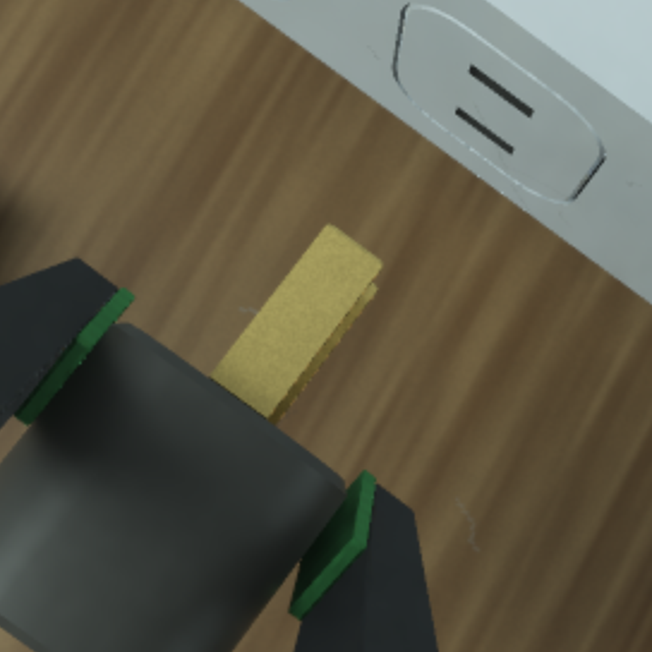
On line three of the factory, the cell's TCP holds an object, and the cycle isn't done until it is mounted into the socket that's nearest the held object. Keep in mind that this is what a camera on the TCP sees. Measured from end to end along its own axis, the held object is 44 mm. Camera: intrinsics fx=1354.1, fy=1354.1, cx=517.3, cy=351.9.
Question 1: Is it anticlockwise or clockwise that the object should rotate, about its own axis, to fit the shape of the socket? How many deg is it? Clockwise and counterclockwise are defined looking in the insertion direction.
0 degrees
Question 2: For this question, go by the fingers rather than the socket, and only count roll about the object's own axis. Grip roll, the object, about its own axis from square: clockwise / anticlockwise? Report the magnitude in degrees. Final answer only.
11 degrees anticlockwise
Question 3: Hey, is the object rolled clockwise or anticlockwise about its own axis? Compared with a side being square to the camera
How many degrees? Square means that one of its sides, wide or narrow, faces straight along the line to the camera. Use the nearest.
6 degrees anticlockwise
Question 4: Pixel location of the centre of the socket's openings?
[492, 112]
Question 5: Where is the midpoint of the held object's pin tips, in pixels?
[355, 257]
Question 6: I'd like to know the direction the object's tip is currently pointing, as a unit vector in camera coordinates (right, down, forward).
[0.58, -0.80, 0.19]
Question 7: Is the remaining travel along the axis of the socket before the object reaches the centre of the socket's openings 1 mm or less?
no
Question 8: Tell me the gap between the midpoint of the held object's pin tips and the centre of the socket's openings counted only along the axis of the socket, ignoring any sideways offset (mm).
19.9
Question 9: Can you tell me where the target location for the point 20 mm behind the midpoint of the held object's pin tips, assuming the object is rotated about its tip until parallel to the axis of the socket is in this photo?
[227, 424]
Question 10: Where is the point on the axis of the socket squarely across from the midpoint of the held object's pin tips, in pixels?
[373, 269]
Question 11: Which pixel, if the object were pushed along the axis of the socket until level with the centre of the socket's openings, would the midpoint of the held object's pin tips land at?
[475, 100]
